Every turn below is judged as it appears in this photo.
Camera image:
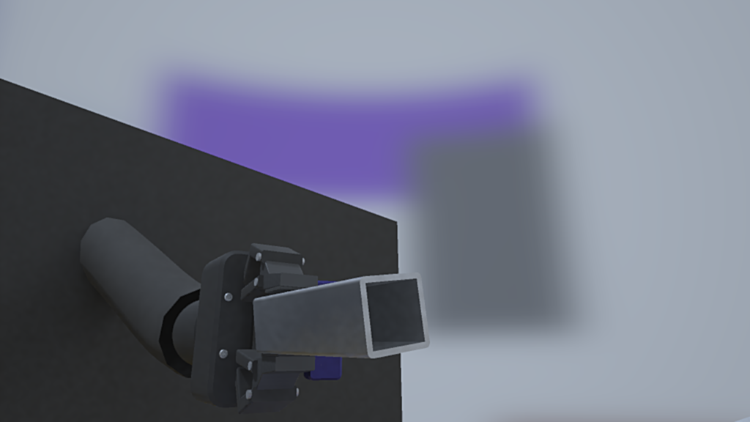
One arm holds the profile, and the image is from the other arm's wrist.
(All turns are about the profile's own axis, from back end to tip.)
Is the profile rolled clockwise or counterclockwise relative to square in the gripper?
counterclockwise

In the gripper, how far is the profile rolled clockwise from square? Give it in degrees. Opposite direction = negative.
-9
